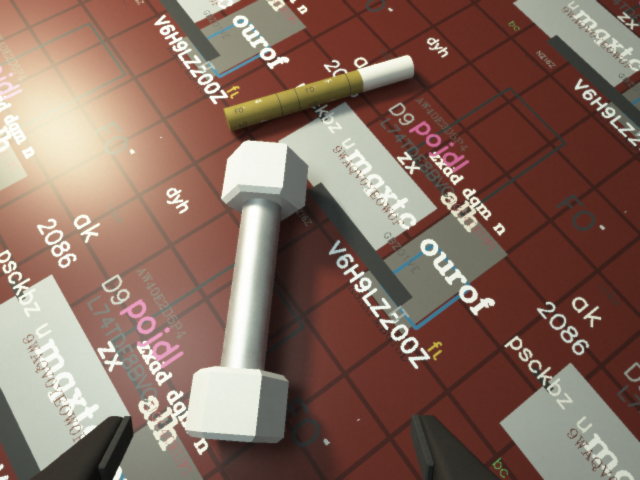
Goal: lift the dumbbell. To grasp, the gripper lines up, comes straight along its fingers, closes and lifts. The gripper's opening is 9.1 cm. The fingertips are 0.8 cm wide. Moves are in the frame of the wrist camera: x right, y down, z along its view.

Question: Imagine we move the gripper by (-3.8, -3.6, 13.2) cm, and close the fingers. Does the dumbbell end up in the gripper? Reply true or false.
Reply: true

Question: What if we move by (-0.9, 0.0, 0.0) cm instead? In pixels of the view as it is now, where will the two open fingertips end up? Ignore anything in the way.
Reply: (105, 425) and (383, 423)

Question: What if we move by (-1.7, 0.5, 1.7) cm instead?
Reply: (102, 422) and (355, 421)

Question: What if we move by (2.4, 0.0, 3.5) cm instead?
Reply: (227, 392) and (455, 391)
